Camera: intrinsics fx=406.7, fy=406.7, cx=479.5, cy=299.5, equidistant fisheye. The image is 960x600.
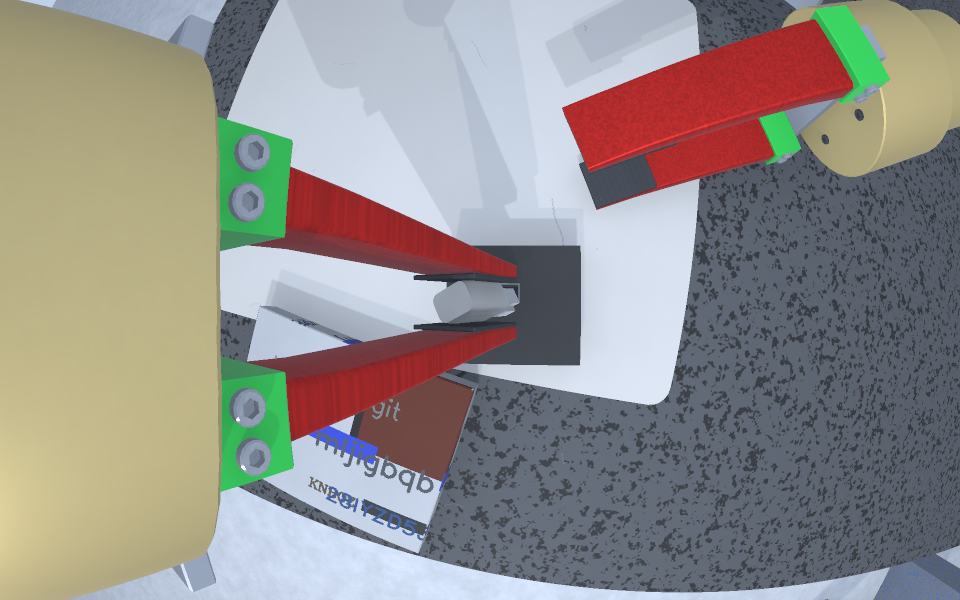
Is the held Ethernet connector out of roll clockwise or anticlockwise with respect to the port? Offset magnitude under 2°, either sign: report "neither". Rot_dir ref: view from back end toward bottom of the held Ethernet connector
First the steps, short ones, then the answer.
Across its bottom, its midline runs from [501, 292] to [509, 311]
Matched to the port, that would run from [505, 291] to [505, 312]
So it's rolled about 26° anticlockwise
Answer: Anticlockwise
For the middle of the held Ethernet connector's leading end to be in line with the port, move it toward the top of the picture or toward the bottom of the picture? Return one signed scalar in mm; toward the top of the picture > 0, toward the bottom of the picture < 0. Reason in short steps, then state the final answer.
Bottom at [505, 301], port at [504, 292]
Gap along the axis ≈ 4.2 mm
Pushed straight in, it lands at [506, 302]
Its miss has a component of 9.6 px toward the bottom of the picture
Scale that way ≈ 2.28 px/mm
Offset = 9.6 / 2.28 = 4.2 mm
Answer: 4.2
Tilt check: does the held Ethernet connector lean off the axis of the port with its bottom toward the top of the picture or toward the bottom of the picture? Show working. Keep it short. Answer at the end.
Bottom at [505, 301]
30 mm back along its center line: [470, 302]
If it were straight, that would be at [501, 298]
The difference has a component of 3.0 px toward the bottom of the picture
At about 2.79 px/mm, that's 3.0 / 2.79 = 1.1 mm
Its back end leans asin(1.1 / 30) = 2° that way, so its bottom points toward the top of the picture
Answer: Up
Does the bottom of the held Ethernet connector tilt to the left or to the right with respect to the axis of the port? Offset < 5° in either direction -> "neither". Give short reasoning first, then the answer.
Bottom at [505, 301]
30 mm back along its center line: [470, 302]
If it were straight, that would be at [501, 298]
The difference has a component of 31.0 px to the left
At about 2.78 px/mm, that's 31.0 / 2.78 = 11.2 mm
Its back end leans asin(11.2 / 30) = 22° that way, so its bottom points to the right
Answer: Right
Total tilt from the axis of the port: 22°
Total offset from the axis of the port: 4.3 mm
